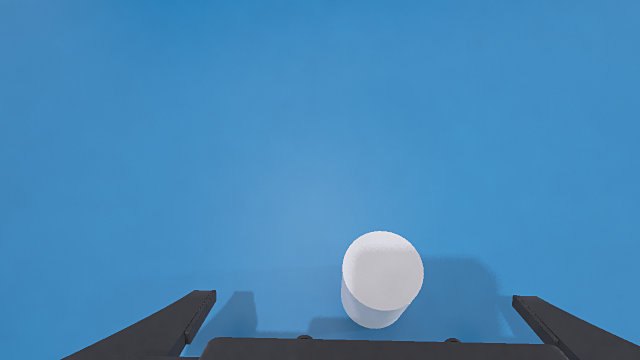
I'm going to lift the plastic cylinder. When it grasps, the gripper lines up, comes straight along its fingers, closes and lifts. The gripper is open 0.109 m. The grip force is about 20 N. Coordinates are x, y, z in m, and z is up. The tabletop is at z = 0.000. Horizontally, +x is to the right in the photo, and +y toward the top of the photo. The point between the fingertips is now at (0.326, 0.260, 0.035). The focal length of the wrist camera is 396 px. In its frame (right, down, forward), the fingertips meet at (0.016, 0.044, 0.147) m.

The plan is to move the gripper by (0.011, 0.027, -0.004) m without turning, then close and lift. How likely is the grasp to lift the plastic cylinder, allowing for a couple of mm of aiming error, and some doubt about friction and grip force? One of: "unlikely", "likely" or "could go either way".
could go either way

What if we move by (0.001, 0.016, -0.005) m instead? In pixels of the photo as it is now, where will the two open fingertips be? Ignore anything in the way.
(227, 256) and (500, 260)

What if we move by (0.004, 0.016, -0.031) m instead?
(245, 274) and (484, 278)

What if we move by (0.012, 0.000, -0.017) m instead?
(257, 304) and (526, 309)
